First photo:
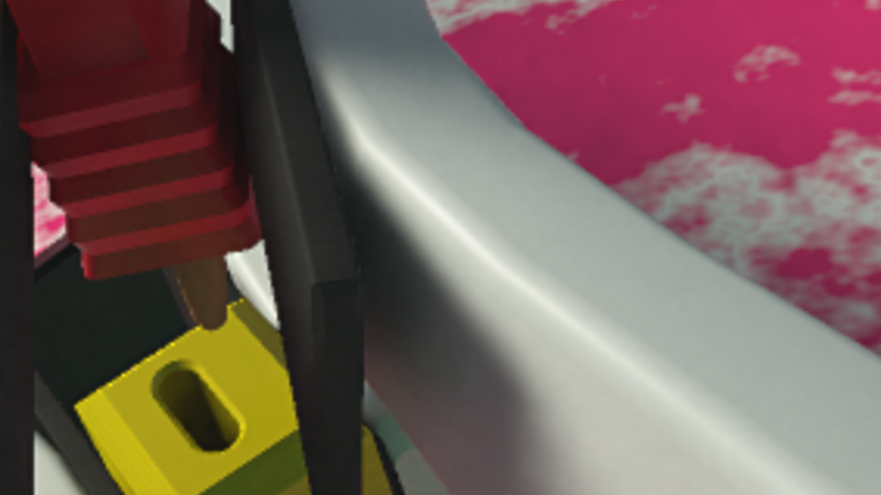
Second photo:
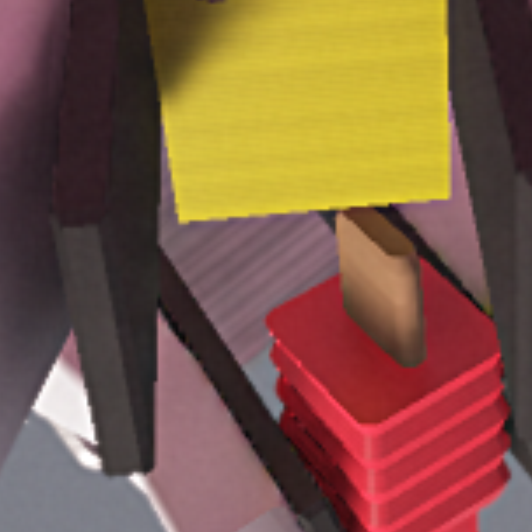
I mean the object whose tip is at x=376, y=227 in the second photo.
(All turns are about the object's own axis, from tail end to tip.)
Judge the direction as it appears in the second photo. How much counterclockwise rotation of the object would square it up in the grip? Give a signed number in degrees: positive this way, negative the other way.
-7

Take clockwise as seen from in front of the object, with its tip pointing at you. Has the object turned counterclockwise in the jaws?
Yes
